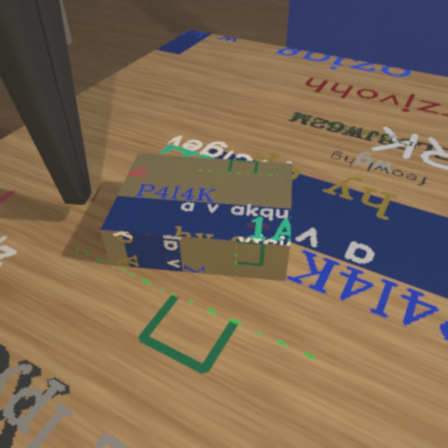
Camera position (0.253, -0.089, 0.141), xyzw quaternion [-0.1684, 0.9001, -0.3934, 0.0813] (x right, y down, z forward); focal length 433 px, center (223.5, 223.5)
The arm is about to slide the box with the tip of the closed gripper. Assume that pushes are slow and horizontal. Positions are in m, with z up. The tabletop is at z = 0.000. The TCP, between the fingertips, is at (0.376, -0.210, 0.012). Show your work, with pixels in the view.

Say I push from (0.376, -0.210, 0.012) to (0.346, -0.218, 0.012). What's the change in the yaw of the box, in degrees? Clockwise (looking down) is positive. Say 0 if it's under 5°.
Center of mass: (205, 212)
Path: (79, 199) to (142, 204)
The line of the push goes through the center of mass.
That leaves almost no lever to turn it.
Answer: 0
